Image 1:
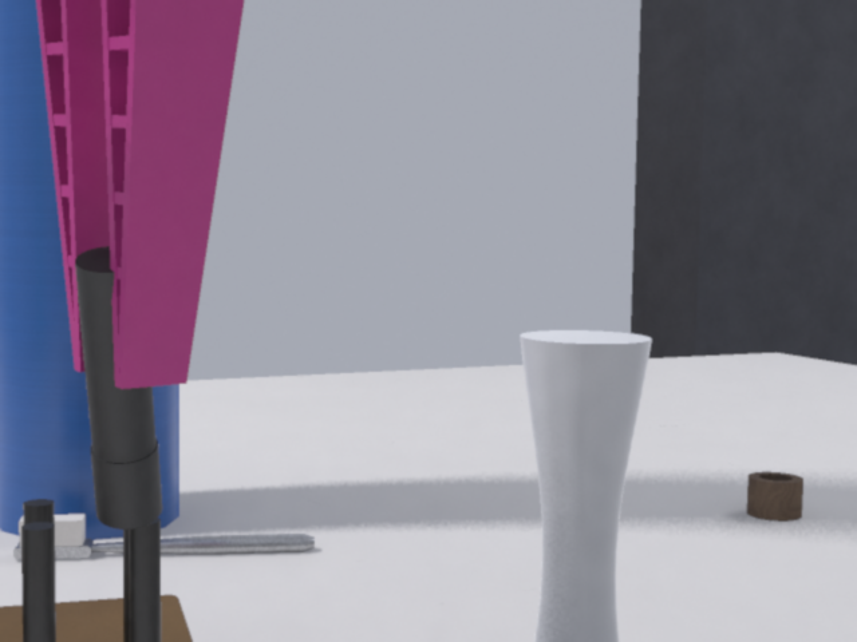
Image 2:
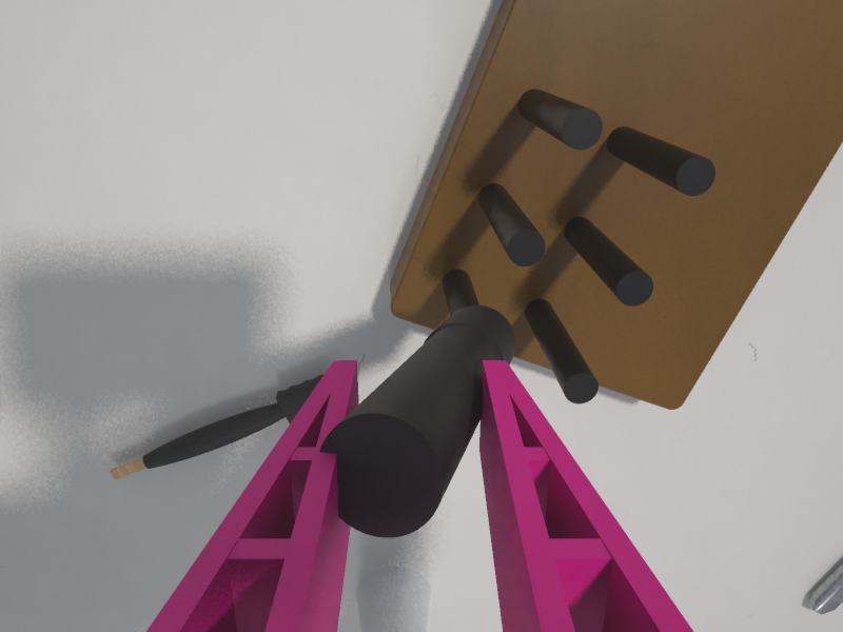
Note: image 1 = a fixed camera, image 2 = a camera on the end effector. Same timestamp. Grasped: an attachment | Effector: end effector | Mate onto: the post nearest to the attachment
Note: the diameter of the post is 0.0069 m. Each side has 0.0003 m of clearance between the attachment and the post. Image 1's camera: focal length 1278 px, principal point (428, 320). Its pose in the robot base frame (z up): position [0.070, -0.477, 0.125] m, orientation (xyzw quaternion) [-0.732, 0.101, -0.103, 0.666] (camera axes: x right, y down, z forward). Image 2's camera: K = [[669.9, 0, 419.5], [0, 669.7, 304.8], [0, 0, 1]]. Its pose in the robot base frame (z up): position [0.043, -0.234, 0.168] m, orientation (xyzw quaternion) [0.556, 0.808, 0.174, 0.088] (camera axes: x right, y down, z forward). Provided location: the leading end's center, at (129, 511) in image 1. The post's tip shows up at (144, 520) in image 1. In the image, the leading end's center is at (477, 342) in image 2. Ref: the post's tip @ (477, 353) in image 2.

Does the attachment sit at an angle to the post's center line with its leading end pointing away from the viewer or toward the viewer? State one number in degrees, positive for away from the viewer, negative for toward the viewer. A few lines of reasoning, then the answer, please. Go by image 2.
Leading end at (477, 342)
50 mm back along its center line: (404, 442)
If it were straight, that would be at (535, 530)
The difference has a component of 101.5 px toward the viewer
At about 7.25 px/mm, that's 101.5 / 7.25 = 14.0 mm
Its rear end leans asin(14.0 / 50) = 16° that way, so its leading end points away from the viewer
So: 16

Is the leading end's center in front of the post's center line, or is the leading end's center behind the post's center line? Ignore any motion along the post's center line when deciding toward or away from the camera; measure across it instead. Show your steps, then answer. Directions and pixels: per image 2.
Image 2: leading end at (477, 342), post at (477, 353)
Image 1: leading end at (129, 511), post at (144, 520)
Let g be the gap along the axis, d the offset away from image 2's camera, and s the offset to the right in image 2
s ≈ 0.7 mm
In image 2 it looks -2.0 mm out along the axis: 0.46 g + 0.89 d - 0.01 s = -2.0
In image 1 it looks 2.0 mm out along the axis: 0.97 g + 0.16 d + 0.18 s = 2.0
Solving: g = 2.5 mm, d = -3.5 mm
So: In front

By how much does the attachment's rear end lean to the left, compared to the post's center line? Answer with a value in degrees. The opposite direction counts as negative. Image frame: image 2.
13
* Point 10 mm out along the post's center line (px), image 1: (144, 475)
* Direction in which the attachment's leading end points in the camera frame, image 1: [-0.04, 0.90, 0.44]
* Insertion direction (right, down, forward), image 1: [-0.02, 1.00, 0.09]
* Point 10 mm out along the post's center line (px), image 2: (484, 379)
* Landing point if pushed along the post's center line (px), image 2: (476, 336)
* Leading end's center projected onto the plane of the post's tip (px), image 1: (129, 523)
